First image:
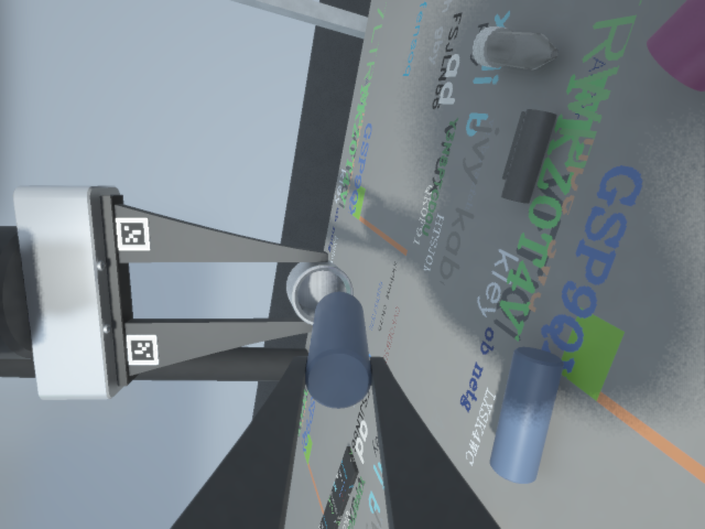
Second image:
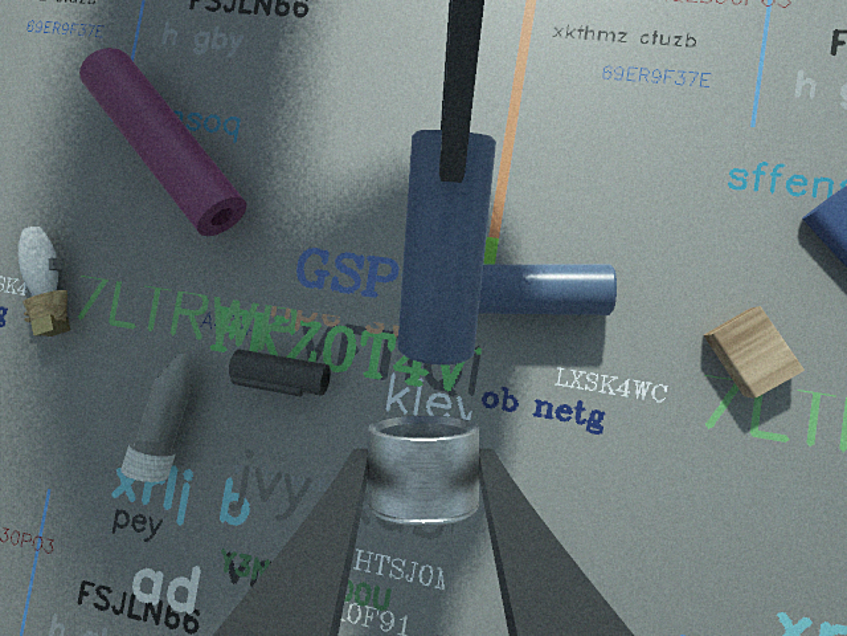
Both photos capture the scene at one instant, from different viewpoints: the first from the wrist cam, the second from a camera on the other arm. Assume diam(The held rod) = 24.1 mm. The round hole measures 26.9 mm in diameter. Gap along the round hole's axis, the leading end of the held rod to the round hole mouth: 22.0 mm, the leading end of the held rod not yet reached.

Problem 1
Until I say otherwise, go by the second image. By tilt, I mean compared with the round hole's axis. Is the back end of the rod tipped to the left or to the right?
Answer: right
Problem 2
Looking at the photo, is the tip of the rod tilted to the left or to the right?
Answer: To the left.
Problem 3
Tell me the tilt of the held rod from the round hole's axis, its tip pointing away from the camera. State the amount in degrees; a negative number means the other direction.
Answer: +13
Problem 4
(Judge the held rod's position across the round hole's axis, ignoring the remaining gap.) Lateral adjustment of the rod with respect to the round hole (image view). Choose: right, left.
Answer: Left
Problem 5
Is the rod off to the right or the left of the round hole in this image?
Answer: The right
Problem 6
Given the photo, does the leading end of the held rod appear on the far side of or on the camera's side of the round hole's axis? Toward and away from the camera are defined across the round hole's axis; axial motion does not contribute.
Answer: far side
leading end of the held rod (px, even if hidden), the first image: (339, 313)
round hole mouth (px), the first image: (323, 296)
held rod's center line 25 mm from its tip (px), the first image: (339, 334)
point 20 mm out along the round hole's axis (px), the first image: (330, 305)
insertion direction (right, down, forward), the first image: [-0.25, -0.18, 0.95]
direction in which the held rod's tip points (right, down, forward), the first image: [-0.02, -0.26, 0.97]
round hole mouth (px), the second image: (423, 425)
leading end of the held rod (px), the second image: (435, 353)
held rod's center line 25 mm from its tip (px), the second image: (442, 274)
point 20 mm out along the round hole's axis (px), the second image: (423, 360)
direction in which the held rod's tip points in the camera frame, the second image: [-0.08, 0.97, 0.25]
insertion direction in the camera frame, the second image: [0.00, 1.00, 0.02]
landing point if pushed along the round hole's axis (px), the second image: (435, 423)
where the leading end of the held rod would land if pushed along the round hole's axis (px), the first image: (330, 302)
